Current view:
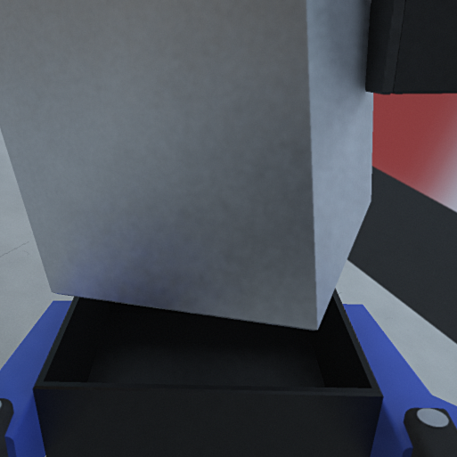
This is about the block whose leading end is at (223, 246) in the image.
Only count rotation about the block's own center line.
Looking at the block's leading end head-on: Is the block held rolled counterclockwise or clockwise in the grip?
counterclockwise
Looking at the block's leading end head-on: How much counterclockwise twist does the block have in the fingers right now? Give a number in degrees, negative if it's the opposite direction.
23.8
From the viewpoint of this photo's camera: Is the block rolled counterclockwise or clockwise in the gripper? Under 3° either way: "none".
clockwise
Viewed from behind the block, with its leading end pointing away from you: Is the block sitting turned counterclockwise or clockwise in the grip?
clockwise
